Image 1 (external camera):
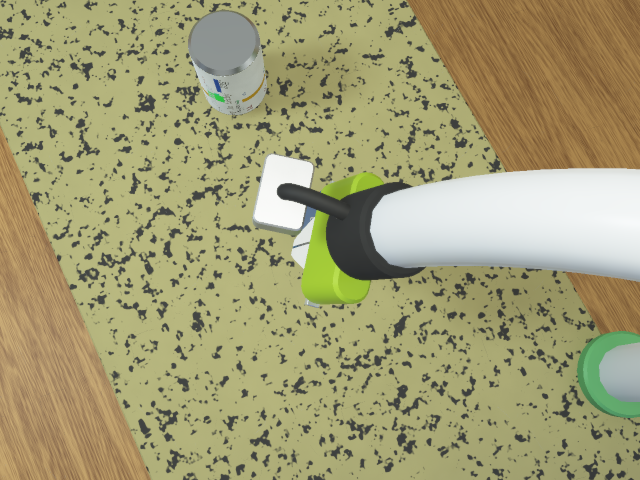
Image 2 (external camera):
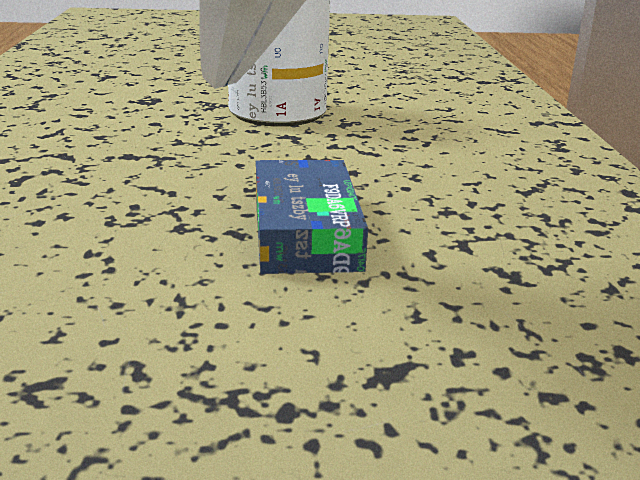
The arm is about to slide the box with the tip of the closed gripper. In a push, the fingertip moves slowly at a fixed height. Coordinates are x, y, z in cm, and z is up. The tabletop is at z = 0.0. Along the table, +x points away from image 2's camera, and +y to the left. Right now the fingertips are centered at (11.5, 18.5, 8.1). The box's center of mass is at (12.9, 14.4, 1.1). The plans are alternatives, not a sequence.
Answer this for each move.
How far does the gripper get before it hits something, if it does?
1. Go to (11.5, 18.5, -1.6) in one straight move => About 6.9 cm
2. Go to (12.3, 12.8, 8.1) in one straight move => All the way
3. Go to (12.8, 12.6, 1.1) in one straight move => About 7.5 cm
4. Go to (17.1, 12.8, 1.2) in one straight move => About 8.6 cm
